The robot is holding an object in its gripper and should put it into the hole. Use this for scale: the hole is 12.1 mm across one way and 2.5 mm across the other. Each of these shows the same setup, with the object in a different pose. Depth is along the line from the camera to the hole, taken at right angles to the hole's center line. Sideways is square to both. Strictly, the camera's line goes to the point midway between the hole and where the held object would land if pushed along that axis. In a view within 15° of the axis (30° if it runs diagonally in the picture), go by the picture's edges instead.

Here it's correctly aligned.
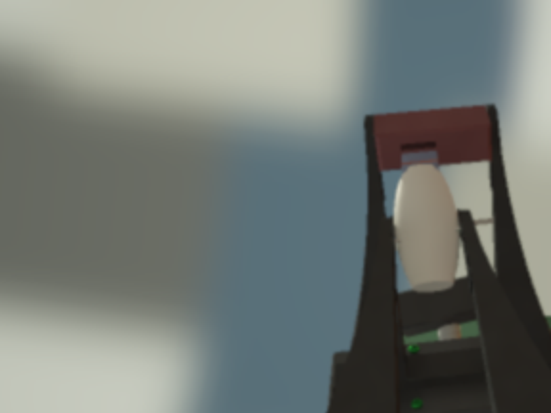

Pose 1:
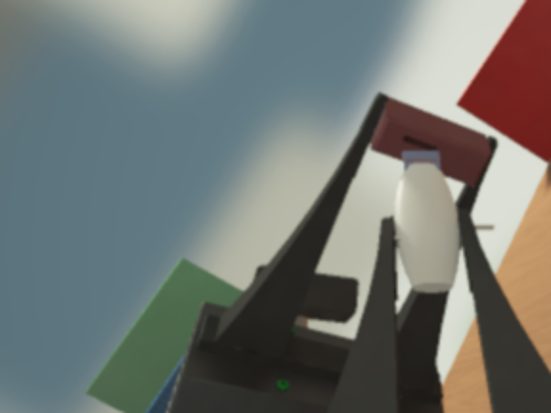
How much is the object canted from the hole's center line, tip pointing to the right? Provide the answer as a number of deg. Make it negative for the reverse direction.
0
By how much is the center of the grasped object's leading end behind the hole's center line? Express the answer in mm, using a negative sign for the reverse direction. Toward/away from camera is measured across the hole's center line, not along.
0
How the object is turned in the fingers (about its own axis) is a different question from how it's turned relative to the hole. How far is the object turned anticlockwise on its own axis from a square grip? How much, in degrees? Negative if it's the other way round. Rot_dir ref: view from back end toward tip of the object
-7
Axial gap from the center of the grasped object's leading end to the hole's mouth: 7 mm

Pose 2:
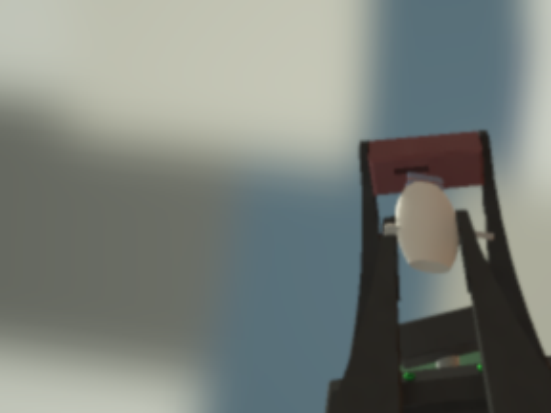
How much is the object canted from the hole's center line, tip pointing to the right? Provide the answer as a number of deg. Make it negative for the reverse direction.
1
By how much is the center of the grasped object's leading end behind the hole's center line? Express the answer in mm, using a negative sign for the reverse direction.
0
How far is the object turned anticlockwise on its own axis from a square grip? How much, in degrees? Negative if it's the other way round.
-16
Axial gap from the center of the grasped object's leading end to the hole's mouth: 7 mm

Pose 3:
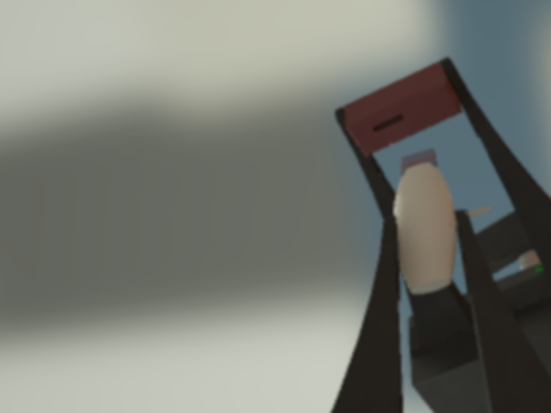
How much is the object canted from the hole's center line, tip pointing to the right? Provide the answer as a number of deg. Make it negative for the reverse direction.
2
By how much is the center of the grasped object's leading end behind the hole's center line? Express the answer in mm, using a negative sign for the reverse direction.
1
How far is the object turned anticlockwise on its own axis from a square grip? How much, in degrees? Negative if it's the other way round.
13
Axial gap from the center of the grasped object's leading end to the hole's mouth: 21 mm

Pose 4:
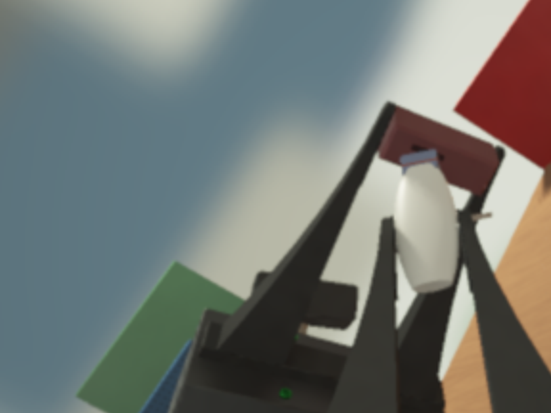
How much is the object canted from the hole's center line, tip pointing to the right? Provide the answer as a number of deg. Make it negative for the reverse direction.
0
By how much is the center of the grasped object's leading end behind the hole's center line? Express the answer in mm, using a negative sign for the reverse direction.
-2
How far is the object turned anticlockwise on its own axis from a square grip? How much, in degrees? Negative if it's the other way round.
7
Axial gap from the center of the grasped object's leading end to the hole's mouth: 4 mm

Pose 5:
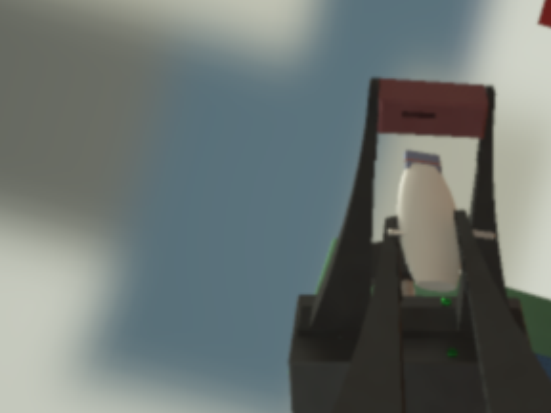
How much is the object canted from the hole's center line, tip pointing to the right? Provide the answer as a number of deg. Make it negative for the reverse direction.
-1
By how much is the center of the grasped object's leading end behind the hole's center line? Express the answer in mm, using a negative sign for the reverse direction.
0
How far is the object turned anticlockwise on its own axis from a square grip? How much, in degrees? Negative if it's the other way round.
-16
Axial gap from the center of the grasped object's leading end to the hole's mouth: 26 mm

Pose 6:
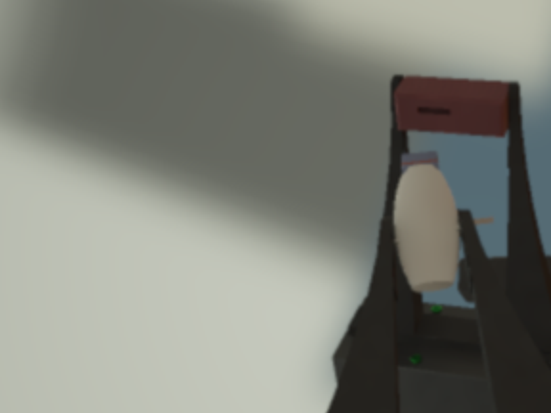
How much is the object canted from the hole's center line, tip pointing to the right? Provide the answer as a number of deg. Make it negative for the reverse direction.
-15
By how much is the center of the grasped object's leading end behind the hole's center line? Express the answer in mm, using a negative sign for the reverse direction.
5
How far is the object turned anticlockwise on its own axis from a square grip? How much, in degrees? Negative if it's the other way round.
1
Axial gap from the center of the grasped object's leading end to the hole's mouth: 21 mm

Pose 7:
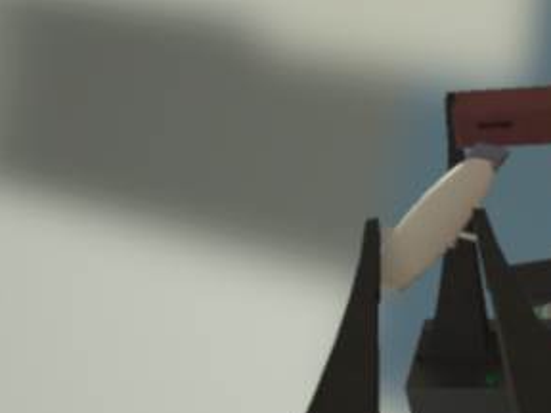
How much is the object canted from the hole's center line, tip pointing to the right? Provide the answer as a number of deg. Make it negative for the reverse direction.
19
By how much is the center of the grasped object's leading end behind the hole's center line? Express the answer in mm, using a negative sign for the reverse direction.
1
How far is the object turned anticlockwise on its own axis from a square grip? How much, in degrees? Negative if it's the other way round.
4
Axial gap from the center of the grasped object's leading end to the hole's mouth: 13 mm
